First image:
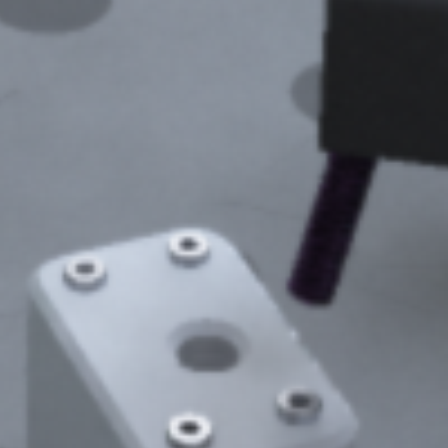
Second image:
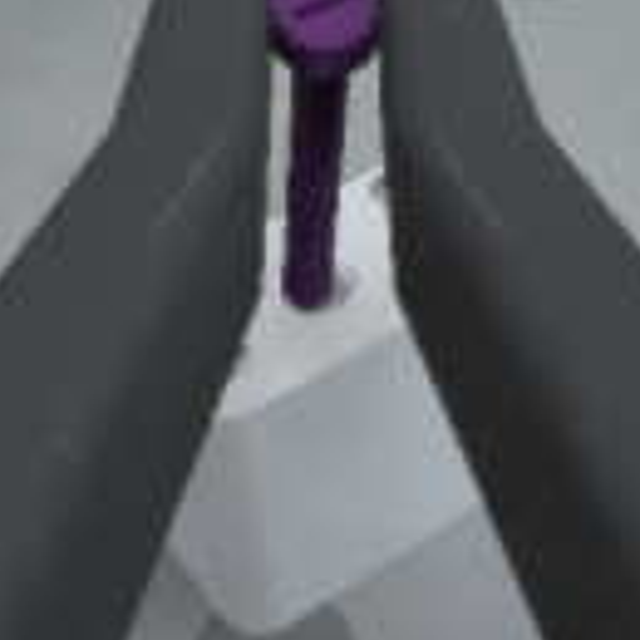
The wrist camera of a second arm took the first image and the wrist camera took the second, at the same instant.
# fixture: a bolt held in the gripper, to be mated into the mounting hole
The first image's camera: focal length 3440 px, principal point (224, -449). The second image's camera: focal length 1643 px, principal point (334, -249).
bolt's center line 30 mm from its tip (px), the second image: (321, 57)
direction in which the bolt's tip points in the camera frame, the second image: [-0.05, 0.83, 0.56]
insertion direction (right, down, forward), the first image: [-0.03, 0.91, 0.41]
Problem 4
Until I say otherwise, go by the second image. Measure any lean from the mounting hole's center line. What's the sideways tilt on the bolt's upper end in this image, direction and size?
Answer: Right, 8°
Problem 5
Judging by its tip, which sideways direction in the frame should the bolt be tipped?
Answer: Right
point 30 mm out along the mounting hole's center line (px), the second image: (279, 27)
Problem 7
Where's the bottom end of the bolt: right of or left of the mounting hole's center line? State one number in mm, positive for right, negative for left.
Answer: -1.0
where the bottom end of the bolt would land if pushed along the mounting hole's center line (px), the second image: (315, 354)
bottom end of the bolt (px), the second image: (306, 290)
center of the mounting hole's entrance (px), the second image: (316, 285)
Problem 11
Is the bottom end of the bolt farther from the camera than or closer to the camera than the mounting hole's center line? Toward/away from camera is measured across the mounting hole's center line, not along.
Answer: closer
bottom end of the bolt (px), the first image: (309, 295)
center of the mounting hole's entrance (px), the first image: (207, 345)
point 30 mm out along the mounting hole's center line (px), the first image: (216, 88)
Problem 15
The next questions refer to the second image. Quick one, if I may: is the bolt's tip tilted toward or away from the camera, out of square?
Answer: Away
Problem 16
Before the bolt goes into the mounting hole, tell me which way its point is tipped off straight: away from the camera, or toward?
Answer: Away
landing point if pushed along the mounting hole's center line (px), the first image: (306, 358)
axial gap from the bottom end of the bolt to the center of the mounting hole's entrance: 7.5 mm
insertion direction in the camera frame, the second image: [0.11, 0.93, 0.36]
